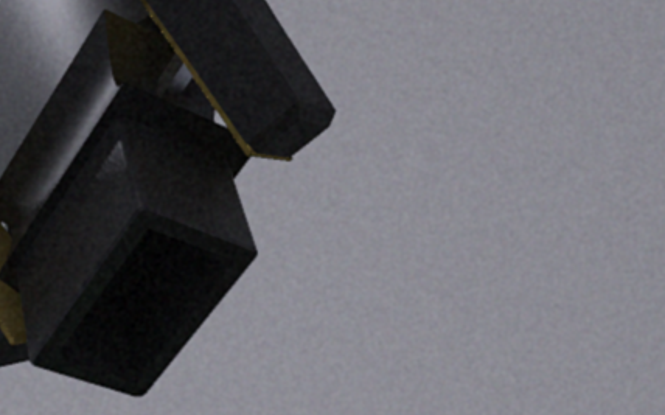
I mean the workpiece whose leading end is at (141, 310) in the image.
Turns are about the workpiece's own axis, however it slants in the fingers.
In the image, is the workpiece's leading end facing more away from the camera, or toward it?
toward
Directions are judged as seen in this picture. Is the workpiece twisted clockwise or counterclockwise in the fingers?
counterclockwise
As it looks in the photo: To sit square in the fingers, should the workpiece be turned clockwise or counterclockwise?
clockwise
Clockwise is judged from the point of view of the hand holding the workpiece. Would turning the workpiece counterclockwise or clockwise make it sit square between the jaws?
counterclockwise
